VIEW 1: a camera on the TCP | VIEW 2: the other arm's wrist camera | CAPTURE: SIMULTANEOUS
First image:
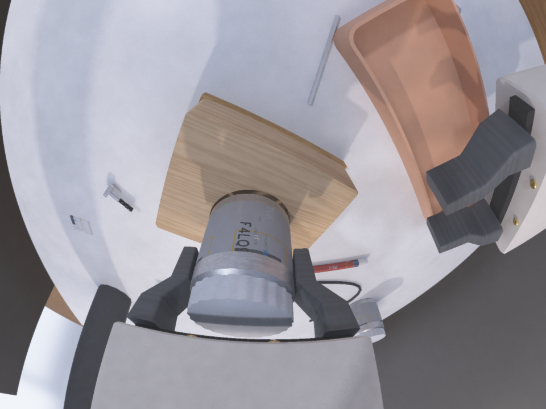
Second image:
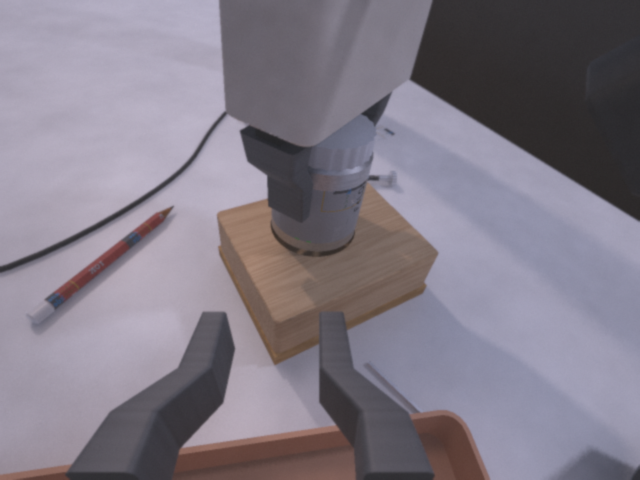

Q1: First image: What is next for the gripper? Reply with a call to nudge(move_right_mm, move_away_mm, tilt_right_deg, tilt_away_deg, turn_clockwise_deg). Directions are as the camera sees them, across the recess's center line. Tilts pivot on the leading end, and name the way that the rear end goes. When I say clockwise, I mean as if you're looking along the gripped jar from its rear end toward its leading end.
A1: nudge(0.1, -0.2, 2, 0, 0)
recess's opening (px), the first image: (249, 223)
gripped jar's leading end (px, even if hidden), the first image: (249, 224)
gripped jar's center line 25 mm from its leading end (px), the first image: (246, 252)
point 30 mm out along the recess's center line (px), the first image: (247, 256)
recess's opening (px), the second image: (313, 225)
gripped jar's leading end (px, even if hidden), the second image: (313, 223)
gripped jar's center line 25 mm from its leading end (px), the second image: (317, 193)
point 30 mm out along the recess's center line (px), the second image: (317, 189)
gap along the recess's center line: 1.2 mm
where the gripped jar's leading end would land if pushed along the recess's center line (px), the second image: (313, 224)
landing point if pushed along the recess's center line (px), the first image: (249, 223)
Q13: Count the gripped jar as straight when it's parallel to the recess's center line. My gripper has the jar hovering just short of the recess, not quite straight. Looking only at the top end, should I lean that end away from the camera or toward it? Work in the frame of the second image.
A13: Toward the camera.
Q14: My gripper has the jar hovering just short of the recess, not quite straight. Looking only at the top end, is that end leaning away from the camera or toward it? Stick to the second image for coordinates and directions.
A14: Away from the camera.
